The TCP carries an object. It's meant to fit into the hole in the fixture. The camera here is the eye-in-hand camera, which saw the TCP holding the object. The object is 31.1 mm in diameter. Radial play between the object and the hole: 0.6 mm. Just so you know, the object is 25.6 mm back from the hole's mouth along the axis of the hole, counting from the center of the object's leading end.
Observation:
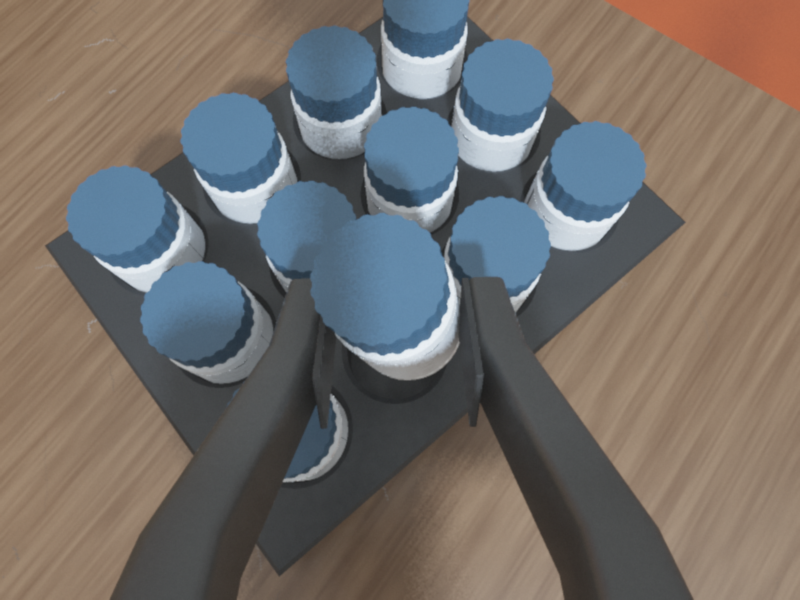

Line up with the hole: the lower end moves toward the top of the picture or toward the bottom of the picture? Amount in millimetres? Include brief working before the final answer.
Lower end at (409, 327), hole at (395, 349)
Gap along the axis ≈ 25.6 mm
Pushed straight in, it lands at (407, 345)
Its miss has a component of 4.0 px toward the top of the picture
Scale that way ≈ 2.94 px/mm
Offset = 4.0 / 2.94 = 1.4 mm
=> 1.4 mm down
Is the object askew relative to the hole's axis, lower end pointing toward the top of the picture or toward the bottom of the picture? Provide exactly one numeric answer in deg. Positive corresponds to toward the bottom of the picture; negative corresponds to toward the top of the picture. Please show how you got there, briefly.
Lower end at (409, 327)
30 mm back along its center line: (391, 300)
If it were straight, that would be at (411, 298)
The difference has a component of 1.7 px toward the bottom of the picture
At about 3.96 px/mm, that's 1.7 / 3.96 = 0.4 mm
Its top leans asin(0.4 / 30) = 1° that way, so its lower end points toward the top of the picture
=> -1
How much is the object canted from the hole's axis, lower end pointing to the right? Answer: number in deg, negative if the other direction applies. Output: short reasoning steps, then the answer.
Lower end at (409, 327)
30 mm back along its center line: (391, 300)
If it were straight, that would be at (411, 298)
The difference has a component of 19.7 px to the left
At about 4.13 px/mm, that's 19.7 / 4.13 = 4.8 mm
Its top leans asin(4.8 / 30) = 9° that way, so its lower end points to the right
=> 9
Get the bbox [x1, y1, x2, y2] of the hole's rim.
[347, 303, 443, 398]
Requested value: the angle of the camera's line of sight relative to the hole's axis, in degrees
12
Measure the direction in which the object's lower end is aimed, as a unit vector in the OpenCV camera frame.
[0.16, 0.27, 0.95]
